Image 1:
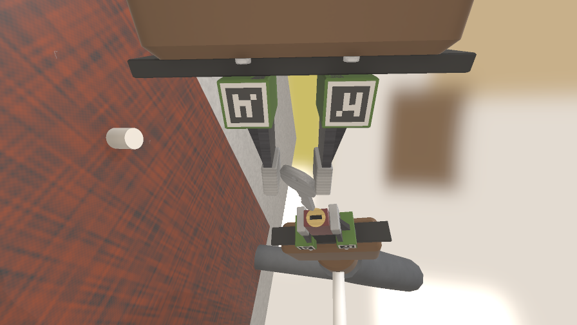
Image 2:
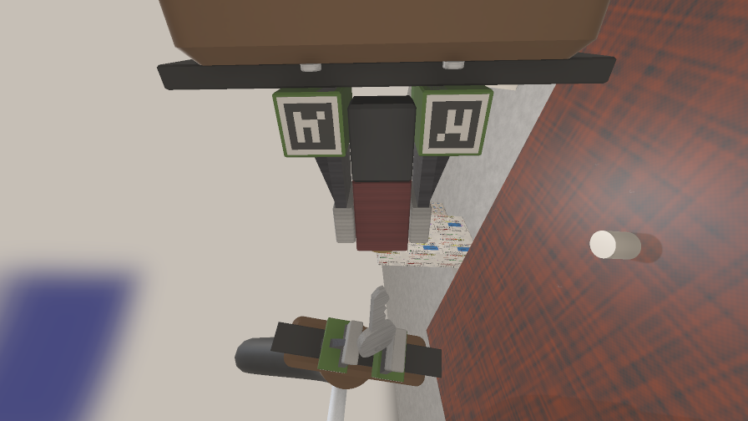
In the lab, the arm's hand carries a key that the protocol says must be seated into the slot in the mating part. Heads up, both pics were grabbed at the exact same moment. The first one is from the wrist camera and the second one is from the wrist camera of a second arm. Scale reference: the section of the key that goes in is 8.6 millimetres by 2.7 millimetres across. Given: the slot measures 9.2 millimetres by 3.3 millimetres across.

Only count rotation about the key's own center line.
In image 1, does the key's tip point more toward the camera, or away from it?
away
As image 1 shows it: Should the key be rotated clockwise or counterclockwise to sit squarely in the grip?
counterclockwise
